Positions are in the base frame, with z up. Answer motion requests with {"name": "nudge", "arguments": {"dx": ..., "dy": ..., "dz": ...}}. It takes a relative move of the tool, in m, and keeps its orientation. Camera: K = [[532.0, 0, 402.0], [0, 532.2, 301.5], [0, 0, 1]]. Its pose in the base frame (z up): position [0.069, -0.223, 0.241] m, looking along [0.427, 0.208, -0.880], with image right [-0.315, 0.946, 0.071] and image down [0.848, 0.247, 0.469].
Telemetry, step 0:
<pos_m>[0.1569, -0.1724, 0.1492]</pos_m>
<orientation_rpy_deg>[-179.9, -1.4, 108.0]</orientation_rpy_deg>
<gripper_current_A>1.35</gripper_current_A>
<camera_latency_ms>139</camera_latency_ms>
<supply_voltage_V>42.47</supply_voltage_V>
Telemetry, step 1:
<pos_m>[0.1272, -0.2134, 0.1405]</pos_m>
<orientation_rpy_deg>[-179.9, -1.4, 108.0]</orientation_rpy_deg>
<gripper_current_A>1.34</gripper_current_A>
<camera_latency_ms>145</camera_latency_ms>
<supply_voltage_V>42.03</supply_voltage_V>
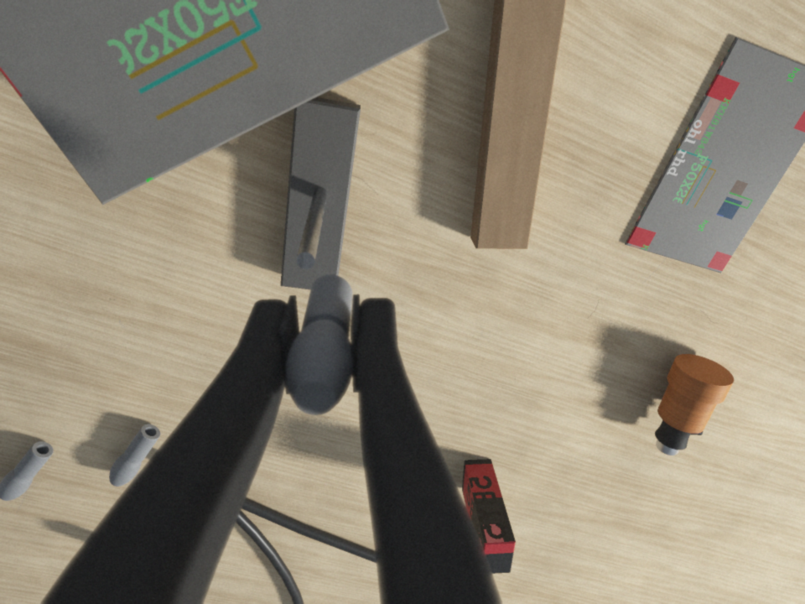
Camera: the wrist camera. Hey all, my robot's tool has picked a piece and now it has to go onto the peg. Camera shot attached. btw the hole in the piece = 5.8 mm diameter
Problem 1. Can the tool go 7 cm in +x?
{"name": "nudge", "arguments": {"dx": 0.0700, "dy": 0.0000, "dz": 0.0000}}
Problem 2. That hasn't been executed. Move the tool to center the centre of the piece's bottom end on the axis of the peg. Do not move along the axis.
{"name": "nudge", "arguments": {"dx": 0.0056, "dy": -0.0075, "dz": 0.0000}}
